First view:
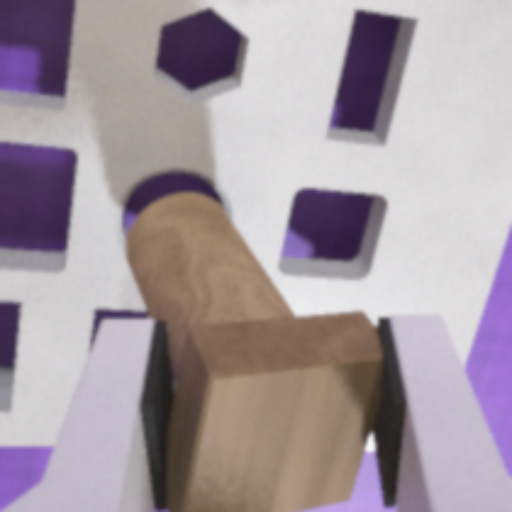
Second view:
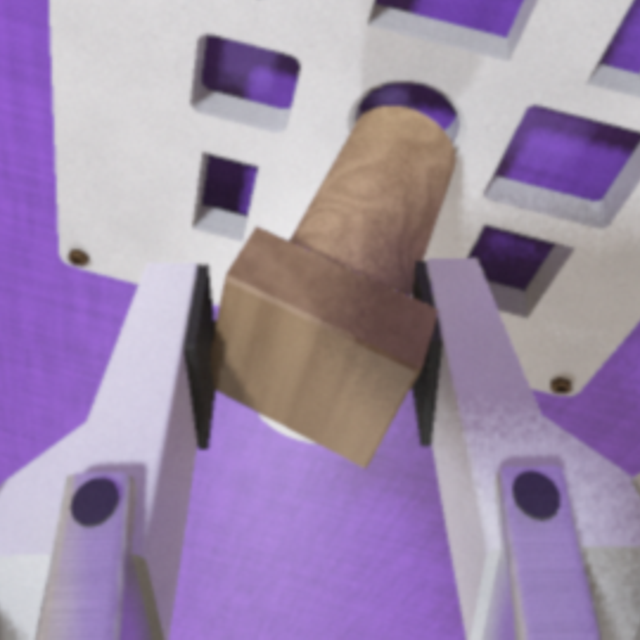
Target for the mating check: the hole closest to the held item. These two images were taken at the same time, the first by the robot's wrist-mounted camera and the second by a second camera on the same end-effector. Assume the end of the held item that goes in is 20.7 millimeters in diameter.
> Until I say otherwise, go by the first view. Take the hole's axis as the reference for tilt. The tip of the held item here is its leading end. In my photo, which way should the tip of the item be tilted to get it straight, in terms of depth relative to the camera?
Away from the camera

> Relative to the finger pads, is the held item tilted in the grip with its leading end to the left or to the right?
Left

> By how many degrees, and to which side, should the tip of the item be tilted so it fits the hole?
12° to the right

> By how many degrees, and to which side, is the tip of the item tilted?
12° to the left
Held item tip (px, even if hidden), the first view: [176, 235]
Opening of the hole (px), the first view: [174, 222]
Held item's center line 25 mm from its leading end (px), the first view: [218, 314]
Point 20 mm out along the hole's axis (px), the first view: [181, 276]
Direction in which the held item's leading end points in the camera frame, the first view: [-0.38, -0.38, 0.84]
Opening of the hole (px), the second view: [406, 127]
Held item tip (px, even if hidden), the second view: [404, 146]
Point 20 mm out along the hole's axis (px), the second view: [399, 201]
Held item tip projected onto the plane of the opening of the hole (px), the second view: [406, 127]
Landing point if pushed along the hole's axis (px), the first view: [174, 222]

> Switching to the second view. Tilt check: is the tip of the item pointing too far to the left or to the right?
right

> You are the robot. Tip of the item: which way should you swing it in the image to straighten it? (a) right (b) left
b

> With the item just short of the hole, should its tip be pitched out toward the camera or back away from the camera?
Out toward the camera
